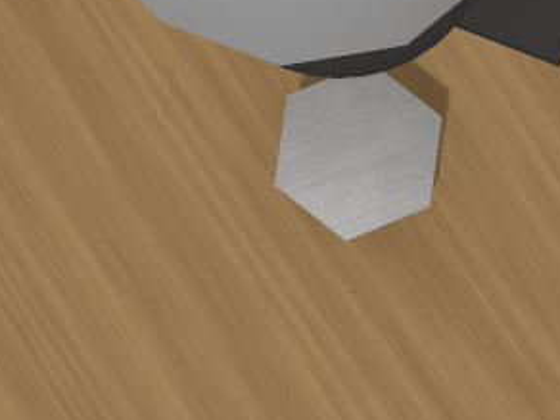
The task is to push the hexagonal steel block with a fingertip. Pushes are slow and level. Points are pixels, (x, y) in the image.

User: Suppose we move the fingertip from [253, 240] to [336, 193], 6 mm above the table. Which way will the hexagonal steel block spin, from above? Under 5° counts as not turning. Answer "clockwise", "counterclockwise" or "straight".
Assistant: counterclockwise
